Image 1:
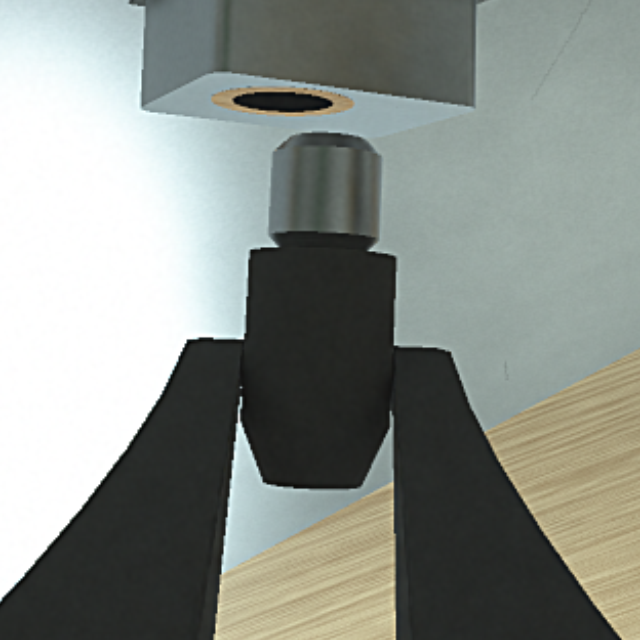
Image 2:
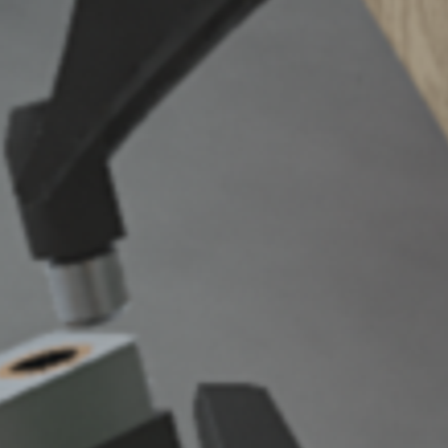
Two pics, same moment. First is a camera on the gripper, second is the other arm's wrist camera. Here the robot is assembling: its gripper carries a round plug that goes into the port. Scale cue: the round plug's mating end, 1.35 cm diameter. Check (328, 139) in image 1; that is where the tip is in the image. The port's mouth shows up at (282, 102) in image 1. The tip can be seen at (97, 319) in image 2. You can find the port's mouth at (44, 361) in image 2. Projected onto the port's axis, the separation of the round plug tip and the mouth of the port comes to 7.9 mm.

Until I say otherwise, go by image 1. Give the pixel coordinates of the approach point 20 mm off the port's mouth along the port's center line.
(278, 248)
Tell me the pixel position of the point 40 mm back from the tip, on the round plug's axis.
(312, 476)
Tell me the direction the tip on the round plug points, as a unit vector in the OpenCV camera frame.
[0.04, -0.99, 0.14]
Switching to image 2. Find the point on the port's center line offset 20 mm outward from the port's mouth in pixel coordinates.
(16, 261)
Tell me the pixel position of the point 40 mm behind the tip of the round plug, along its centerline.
(42, 105)
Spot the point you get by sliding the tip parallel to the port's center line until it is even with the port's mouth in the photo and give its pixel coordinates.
(108, 360)
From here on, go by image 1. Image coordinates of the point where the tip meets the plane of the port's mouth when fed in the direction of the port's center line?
(330, 76)
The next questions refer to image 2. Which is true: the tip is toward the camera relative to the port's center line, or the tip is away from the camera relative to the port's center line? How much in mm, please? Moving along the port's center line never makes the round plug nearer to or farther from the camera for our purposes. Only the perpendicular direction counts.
Toward, 13.3 mm
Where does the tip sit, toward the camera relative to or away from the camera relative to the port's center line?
Toward
